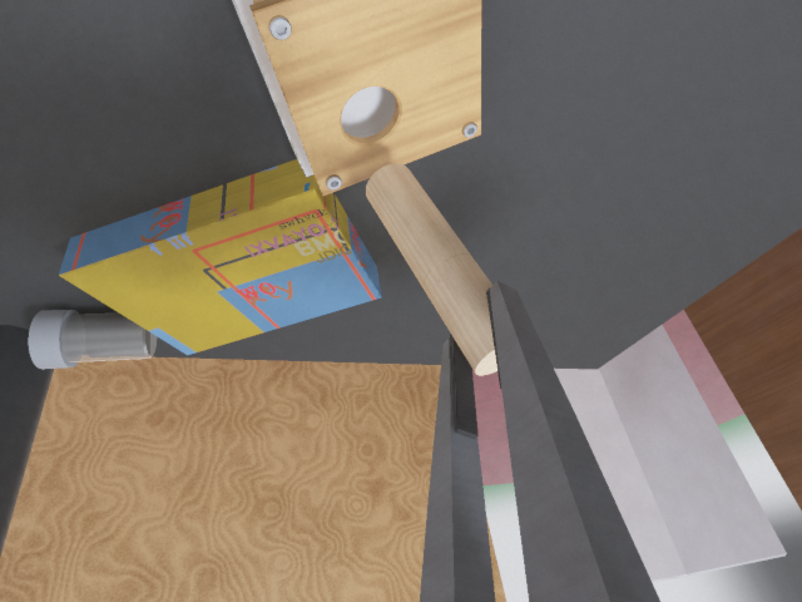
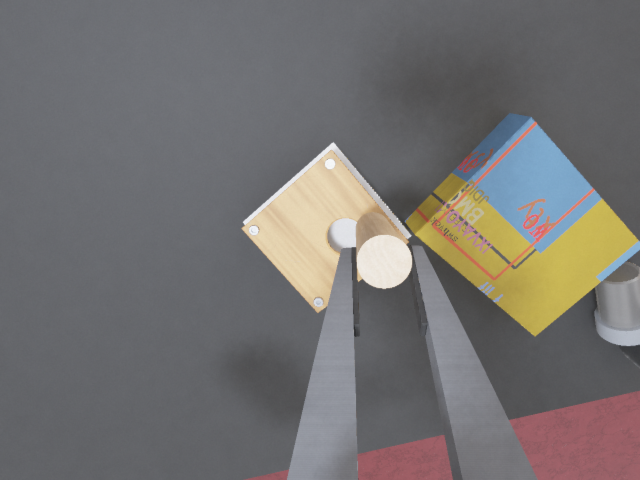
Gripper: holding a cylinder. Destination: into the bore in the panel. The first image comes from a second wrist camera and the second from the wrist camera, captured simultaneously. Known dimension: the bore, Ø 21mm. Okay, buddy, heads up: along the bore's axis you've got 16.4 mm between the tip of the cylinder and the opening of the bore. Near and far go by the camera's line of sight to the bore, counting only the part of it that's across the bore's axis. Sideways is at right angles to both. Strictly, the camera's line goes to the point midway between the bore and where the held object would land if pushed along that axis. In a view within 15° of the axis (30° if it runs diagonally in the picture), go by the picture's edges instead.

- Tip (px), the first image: x=388, y=184
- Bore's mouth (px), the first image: x=371, y=117
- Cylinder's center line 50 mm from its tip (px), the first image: x=459, y=291
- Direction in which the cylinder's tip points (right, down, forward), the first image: [-0.44, -0.74, 0.51]
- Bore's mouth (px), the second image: x=345, y=237
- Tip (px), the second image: x=372, y=229
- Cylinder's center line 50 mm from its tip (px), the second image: x=379, y=247
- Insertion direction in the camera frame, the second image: [0.07, -0.21, 0.97]
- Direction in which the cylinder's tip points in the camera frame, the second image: [0.08, -0.15, 0.99]
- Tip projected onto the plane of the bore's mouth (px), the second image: x=370, y=222
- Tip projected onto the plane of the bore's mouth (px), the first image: x=372, y=157
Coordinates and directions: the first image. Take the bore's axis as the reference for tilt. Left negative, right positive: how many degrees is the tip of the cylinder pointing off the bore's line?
-3°
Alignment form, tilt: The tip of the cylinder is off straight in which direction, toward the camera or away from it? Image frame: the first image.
The tip is off straight by 3° toward the camera.
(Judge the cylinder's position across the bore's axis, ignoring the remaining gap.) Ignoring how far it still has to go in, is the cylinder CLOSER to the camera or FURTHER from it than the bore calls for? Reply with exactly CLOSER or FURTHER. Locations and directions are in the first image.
FURTHER
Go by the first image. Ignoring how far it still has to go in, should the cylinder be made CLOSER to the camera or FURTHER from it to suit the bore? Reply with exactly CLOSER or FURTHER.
CLOSER
